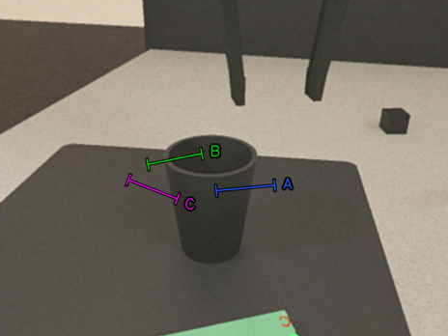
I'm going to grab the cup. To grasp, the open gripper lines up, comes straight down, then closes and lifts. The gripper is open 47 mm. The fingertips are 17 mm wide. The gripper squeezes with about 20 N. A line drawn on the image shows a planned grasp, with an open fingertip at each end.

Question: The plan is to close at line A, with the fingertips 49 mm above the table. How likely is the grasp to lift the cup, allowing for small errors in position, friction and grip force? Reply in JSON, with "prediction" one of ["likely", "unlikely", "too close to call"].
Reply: {"prediction": "likely"}
